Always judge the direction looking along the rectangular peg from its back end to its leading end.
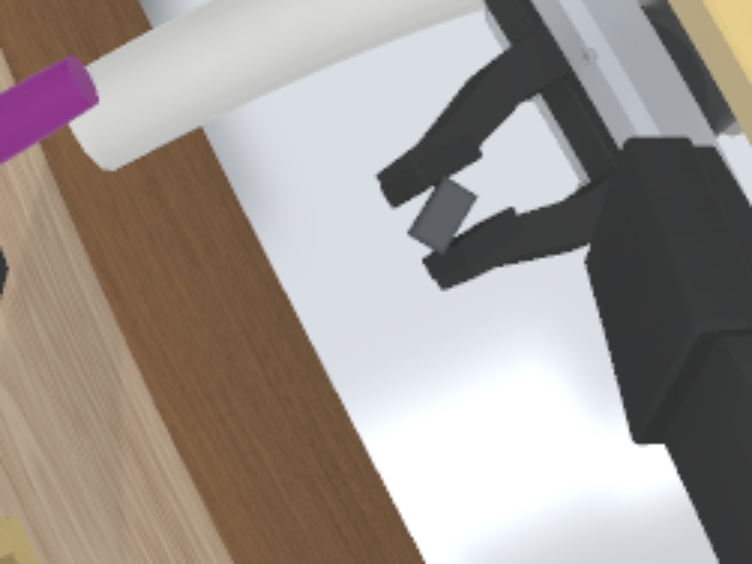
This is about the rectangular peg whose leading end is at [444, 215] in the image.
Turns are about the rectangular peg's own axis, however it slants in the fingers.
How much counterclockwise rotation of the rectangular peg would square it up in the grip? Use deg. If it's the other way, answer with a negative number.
29

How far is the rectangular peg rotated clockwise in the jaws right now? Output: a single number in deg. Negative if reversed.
29

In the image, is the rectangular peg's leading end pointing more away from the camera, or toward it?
toward
